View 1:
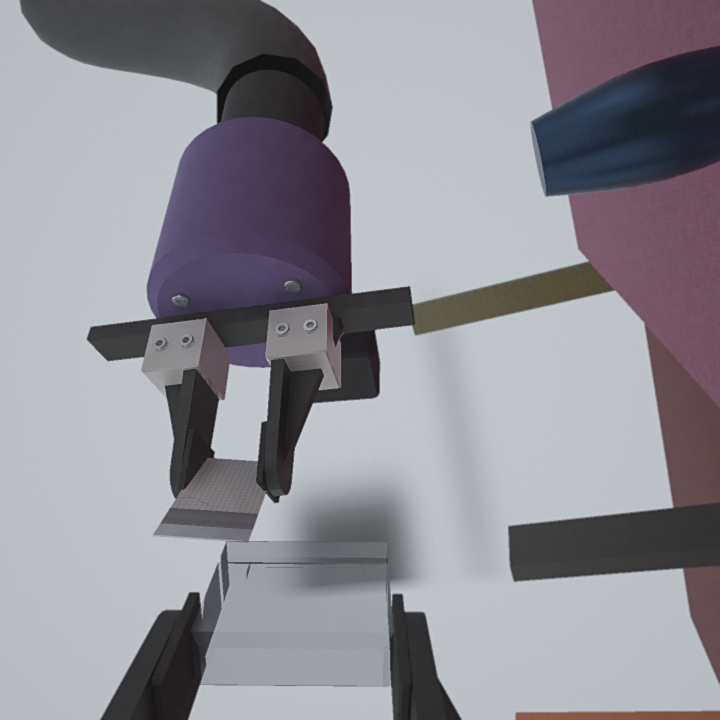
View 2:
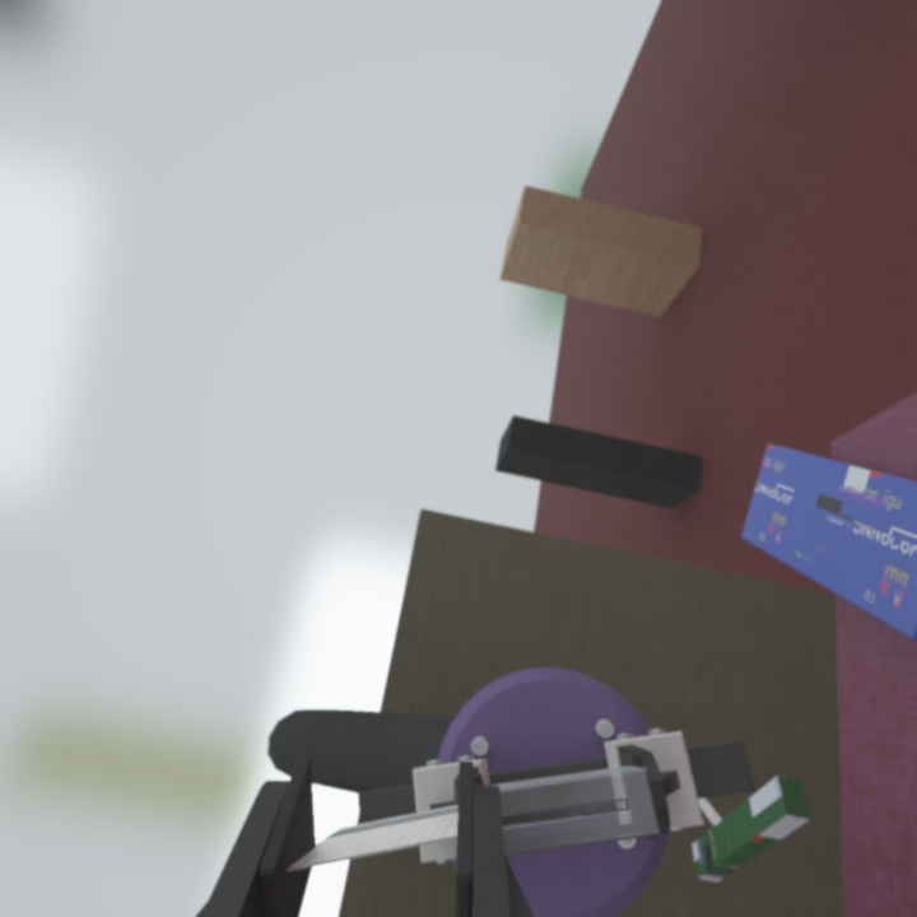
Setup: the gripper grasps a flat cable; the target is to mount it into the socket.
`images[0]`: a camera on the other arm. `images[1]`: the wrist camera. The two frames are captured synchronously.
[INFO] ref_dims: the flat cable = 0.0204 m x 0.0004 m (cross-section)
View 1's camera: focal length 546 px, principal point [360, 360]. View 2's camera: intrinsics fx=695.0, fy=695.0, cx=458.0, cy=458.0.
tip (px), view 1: [200, 538]
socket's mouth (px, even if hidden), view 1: [307, 562]
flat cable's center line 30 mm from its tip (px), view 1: [235, 467]
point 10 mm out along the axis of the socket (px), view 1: [312, 531]
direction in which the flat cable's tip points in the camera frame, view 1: [-0.03, 0.32, -0.95]
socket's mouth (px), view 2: [564, 813]
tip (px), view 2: [407, 816]
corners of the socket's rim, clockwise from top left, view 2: [499, 817], [627, 799], [629, 810], [500, 827]
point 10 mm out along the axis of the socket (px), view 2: [567, 819]
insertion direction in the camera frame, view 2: [0.09, 0.38, 0.92]
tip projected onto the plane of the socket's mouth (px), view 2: [418, 809]
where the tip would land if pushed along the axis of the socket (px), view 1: [182, 577]
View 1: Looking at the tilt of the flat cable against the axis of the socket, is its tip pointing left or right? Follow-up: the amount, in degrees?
left, 1°
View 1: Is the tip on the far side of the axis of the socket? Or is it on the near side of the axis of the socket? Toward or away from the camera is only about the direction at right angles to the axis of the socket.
far side
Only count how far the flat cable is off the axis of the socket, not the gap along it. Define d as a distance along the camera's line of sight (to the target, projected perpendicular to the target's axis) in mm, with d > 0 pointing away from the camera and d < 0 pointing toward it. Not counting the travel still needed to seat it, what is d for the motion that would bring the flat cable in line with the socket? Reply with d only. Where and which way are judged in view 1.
-11
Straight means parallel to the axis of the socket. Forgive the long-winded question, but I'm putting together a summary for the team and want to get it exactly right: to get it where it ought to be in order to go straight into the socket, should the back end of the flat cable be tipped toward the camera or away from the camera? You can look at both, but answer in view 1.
Away
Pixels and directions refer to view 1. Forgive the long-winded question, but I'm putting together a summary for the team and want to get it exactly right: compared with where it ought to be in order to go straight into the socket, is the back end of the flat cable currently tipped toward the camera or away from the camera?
Toward
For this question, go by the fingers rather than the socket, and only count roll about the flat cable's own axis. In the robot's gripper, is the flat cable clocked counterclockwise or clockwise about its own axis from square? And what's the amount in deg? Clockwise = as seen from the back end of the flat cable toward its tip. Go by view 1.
counterclockwise, 12°
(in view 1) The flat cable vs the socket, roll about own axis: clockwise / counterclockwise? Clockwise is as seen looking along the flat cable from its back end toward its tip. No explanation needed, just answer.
counterclockwise
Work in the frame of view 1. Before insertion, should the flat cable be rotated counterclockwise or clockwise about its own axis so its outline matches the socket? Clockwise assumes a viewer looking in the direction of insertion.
clockwise
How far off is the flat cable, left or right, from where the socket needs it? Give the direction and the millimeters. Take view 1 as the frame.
22 mm left
